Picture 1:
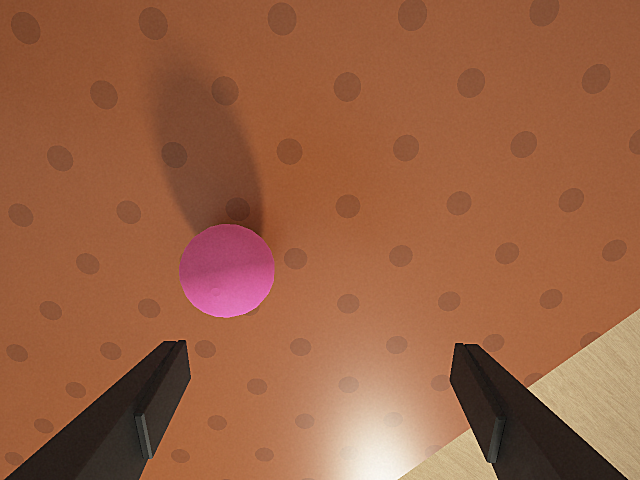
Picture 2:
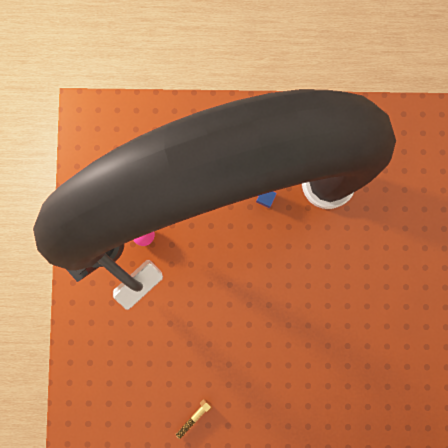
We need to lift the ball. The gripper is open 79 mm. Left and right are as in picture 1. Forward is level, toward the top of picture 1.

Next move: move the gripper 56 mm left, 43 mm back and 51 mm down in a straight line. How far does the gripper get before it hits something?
All the way
